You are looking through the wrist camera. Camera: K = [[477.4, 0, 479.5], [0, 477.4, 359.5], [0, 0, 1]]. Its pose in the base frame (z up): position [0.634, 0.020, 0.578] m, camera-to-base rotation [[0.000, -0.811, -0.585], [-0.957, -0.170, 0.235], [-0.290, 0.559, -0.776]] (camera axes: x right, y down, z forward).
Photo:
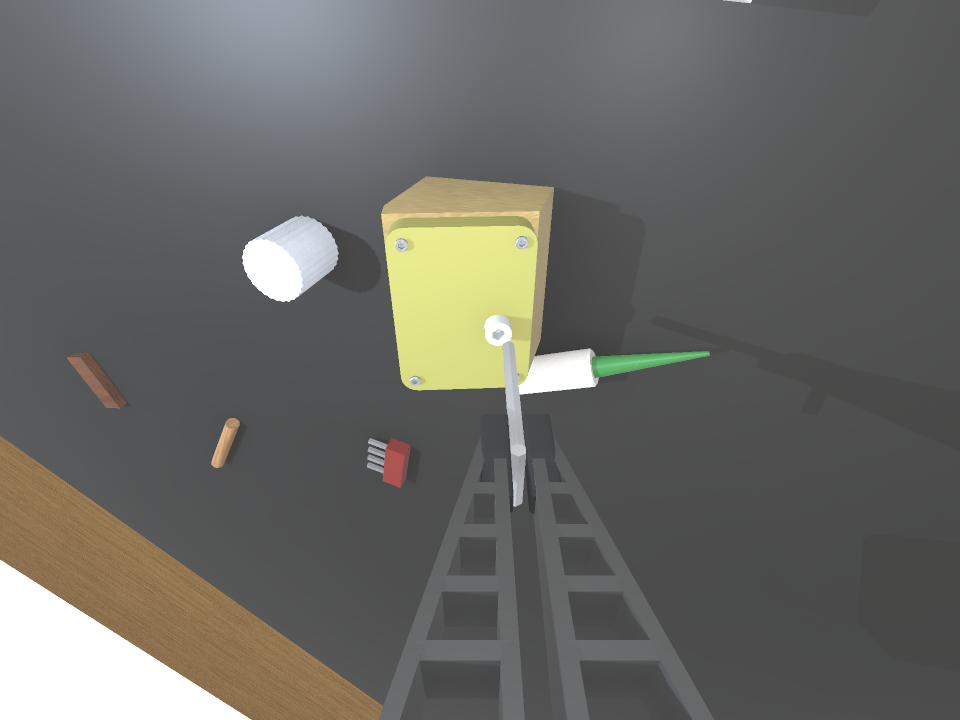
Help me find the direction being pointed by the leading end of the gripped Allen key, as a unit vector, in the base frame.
[0.00, 0.29, -0.96]
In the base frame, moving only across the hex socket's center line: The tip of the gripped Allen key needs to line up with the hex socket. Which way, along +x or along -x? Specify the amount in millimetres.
-x, 0.5 mm
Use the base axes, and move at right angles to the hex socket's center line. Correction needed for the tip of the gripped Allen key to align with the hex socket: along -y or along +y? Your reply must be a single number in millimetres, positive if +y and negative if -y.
2.5
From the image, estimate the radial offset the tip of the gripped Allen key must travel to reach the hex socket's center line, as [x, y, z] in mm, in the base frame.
[-0.5, 2.5, 0.9]
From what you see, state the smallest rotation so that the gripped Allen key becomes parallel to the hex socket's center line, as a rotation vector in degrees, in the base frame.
[3, 0, 0]
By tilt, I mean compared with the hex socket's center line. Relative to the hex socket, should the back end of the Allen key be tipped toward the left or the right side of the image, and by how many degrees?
Toward the right side, 2.9 degrees
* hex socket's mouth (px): [498, 335]
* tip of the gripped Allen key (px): [508, 345]
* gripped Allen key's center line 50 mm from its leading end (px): [517, 453]
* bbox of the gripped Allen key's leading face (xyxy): [502, 340, 514, 350]
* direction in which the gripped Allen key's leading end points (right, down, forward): [0.00, -0.58, 0.81]
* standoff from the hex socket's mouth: 7.5 mm
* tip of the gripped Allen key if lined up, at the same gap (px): [500, 347]
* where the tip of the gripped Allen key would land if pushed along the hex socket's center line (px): [506, 334]
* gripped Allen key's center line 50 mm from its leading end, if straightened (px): [527, 453]
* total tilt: 3.0°
